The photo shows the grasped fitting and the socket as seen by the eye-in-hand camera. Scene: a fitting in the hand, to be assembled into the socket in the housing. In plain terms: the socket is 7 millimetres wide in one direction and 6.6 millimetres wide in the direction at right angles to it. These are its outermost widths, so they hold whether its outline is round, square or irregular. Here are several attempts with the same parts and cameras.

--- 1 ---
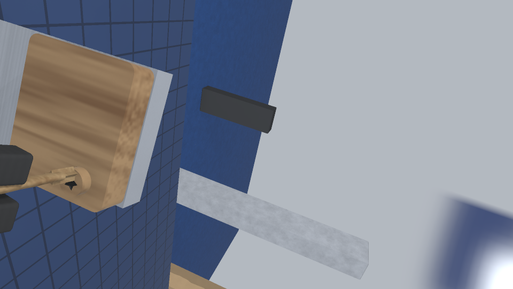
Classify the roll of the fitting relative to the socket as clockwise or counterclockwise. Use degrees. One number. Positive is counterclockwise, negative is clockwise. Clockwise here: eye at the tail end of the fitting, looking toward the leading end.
20
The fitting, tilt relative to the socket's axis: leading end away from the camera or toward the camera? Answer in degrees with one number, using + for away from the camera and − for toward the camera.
0
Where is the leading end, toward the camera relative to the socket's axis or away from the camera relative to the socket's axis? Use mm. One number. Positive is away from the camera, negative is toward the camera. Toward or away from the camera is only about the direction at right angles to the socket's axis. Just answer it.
-2
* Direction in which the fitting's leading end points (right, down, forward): [0.24, -0.07, 0.97]

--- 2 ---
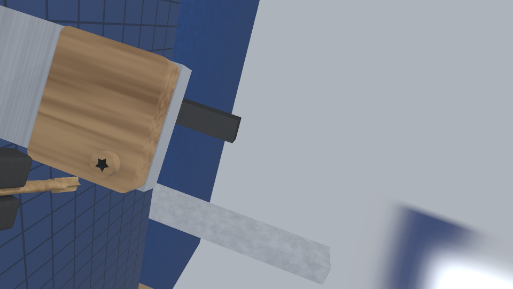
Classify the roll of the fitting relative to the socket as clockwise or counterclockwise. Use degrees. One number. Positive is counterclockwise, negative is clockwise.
10
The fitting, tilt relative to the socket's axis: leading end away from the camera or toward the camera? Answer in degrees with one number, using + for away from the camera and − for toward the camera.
-12
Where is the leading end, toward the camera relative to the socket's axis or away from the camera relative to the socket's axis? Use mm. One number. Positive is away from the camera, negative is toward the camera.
6
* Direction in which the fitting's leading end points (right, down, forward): [0.33, 0.06, 0.94]

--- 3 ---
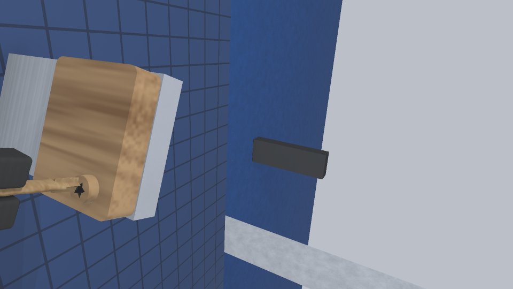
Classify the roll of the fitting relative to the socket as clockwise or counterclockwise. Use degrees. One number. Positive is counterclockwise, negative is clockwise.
-5
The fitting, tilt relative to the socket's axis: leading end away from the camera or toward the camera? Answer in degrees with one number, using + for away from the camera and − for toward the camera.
5
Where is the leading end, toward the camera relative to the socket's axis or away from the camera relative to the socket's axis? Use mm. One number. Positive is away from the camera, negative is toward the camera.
2
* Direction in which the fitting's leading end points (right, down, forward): [0.33, 0.06, 0.94]

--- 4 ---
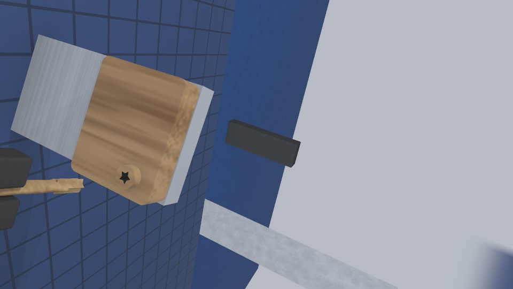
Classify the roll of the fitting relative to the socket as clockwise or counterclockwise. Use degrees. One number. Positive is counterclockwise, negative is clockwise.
-1
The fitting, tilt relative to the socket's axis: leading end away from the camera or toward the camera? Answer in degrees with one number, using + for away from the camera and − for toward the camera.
-7
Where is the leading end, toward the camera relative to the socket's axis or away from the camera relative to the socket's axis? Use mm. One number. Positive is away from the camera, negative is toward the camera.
0
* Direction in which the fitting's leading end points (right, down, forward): [0.43, 0.08, 0.90]

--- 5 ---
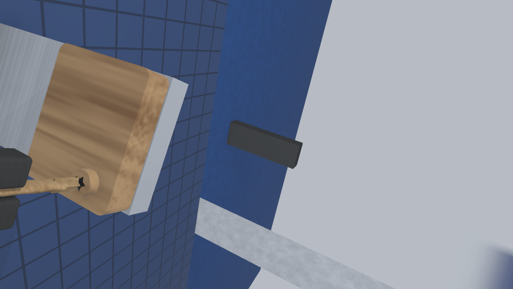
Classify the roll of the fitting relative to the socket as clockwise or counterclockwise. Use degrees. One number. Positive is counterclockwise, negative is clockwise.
0
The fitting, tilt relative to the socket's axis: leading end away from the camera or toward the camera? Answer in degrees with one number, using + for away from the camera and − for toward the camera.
0
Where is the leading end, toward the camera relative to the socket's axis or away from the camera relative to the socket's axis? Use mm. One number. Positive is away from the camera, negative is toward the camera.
0
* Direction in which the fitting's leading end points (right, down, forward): [0.33, 0.06, 0.94]

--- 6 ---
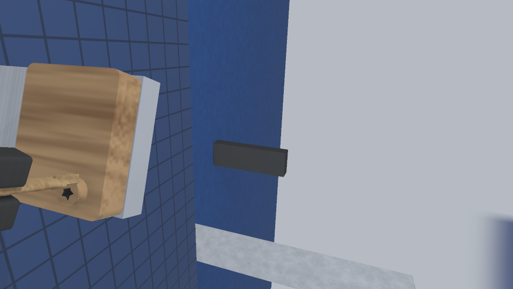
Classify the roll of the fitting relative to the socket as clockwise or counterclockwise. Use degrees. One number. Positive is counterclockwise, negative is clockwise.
-12
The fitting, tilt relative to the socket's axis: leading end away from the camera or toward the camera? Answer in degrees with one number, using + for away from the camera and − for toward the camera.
-2
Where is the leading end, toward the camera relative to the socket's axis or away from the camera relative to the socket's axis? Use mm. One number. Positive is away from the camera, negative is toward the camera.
-5
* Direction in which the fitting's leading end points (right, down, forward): [0.33, 0.01, 0.95]

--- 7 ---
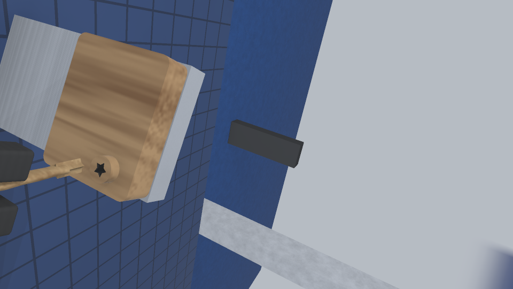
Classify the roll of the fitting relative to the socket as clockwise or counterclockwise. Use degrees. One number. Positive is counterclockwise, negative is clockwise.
14
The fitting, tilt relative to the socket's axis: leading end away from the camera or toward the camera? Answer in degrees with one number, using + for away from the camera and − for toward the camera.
-4
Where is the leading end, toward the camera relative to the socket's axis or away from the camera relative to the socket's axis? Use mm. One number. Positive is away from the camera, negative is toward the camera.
5
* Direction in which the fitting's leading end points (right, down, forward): [0.39, -0.16, 0.91]

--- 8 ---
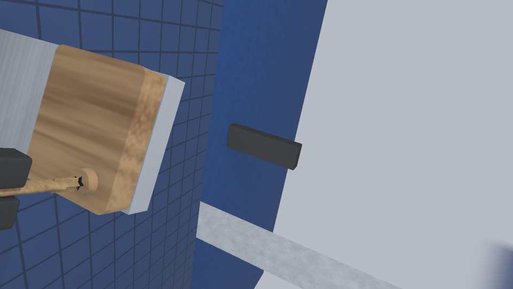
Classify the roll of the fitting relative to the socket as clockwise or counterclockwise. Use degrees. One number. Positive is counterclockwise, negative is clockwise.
0
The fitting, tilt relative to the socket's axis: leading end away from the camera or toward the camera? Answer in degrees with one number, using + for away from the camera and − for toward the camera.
1
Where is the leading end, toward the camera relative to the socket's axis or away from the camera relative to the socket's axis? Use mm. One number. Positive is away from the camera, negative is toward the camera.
0
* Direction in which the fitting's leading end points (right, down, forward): [0.32, 0.06, 0.95]
